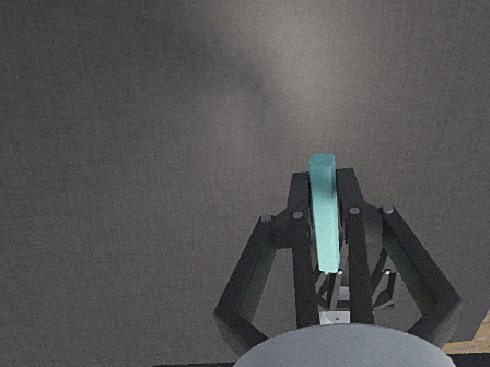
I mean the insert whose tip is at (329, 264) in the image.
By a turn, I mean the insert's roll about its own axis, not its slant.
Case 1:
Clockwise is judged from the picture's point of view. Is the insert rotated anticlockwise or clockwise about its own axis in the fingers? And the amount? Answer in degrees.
15° clockwise
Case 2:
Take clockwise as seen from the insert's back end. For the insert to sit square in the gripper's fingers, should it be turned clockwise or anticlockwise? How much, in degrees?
15° anticlockwise
